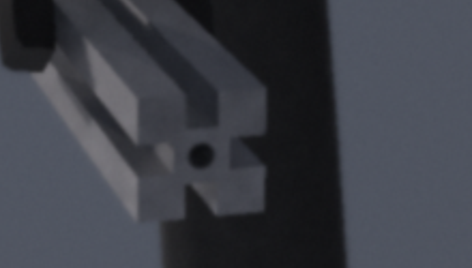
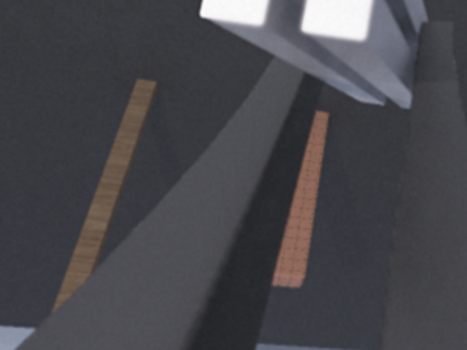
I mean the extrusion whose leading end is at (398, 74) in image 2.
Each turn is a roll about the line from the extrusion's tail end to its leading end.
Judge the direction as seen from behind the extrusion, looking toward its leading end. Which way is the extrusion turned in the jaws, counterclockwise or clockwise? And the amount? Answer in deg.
Clockwise, 8°
